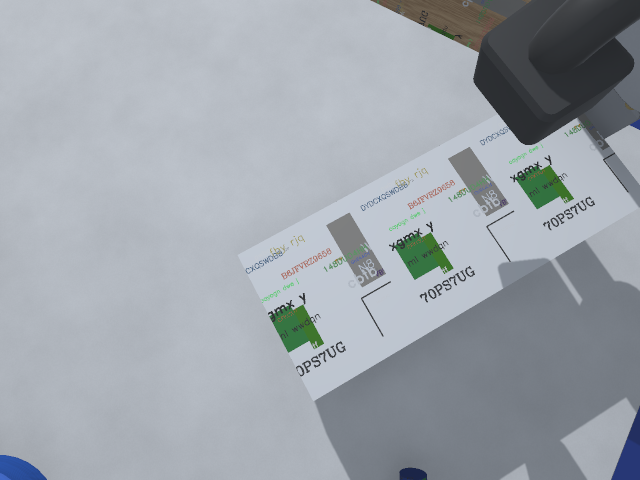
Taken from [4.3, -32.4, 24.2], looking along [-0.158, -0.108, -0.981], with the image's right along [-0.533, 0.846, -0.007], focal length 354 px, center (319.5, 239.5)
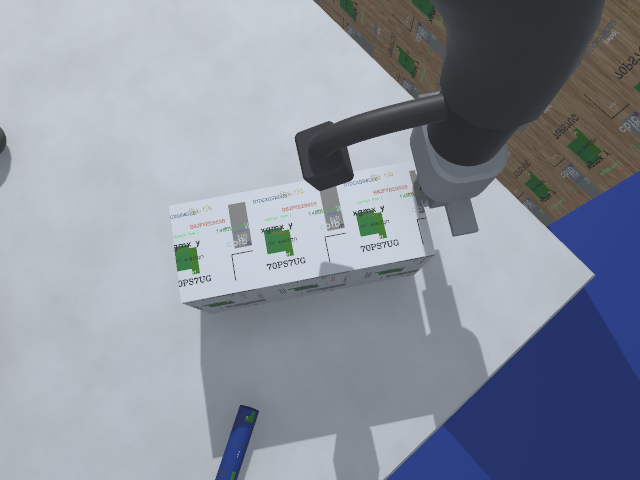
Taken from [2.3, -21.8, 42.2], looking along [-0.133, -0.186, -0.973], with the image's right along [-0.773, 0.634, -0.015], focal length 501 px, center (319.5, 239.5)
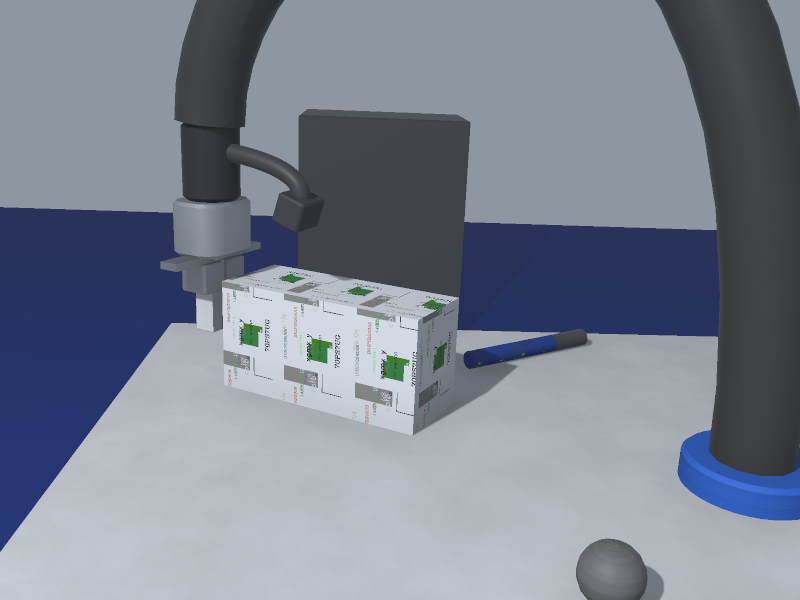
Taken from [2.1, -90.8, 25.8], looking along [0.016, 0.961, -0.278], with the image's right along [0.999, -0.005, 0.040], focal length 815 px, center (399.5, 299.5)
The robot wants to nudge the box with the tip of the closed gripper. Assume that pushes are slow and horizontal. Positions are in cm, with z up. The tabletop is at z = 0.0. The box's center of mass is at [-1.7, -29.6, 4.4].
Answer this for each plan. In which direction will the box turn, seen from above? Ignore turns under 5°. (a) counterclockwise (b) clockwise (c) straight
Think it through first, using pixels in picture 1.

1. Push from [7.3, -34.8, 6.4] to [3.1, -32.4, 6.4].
Center of mass: [420, 244]
Path: [248, 336] to [335, 289]
The line of the push goes through the center of mass.
That leaves almost no lever to turn it.
Answer: c
